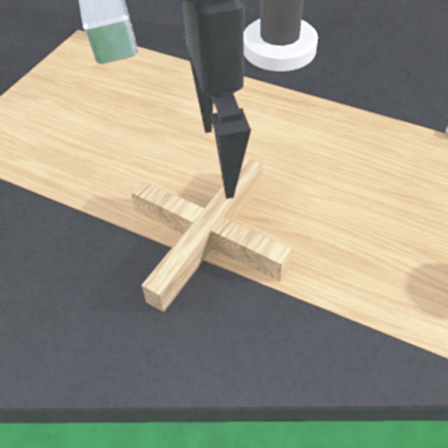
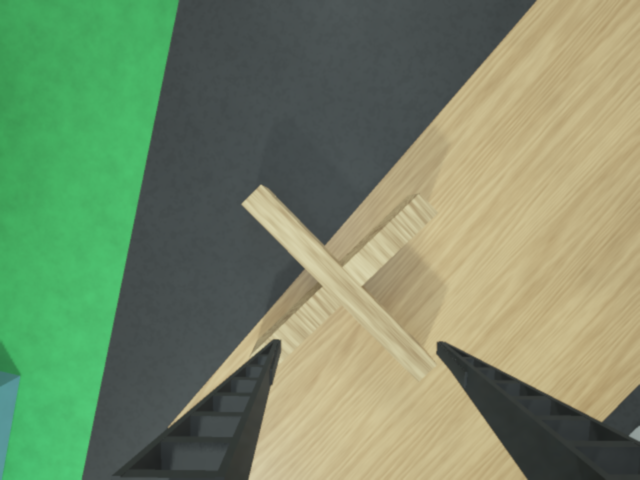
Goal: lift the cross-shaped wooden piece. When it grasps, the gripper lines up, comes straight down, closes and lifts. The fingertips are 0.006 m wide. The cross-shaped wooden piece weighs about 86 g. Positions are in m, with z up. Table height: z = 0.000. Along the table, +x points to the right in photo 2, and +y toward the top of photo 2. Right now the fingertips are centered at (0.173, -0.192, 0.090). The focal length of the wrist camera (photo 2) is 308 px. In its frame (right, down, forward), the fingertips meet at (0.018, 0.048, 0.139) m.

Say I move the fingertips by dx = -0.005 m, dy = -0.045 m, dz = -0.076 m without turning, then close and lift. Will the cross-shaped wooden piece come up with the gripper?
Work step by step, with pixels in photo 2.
Open fingertips: (288, 360) and (386, 361)
Their height above the table: 0.014 m
Way in: a finger hits the cross-shaped wooden piece at (278, 364).
Answer: No

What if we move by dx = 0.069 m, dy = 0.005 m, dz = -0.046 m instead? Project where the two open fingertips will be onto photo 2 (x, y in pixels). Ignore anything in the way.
(405, 304) and (522, 306)

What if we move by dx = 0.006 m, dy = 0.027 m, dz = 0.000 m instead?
(294, 285) and (451, 288)

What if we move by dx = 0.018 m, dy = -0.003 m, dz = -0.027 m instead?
(321, 330) and (450, 331)

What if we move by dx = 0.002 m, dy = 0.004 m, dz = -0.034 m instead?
(292, 312) and (417, 314)

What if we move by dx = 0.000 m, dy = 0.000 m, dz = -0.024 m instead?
(286, 326) and (419, 328)

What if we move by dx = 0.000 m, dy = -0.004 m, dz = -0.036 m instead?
(289, 324) and (411, 326)

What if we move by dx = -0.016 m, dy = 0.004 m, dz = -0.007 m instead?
(249, 331) and (397, 333)

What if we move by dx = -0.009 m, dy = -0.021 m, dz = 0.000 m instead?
(261, 390) and (414, 392)
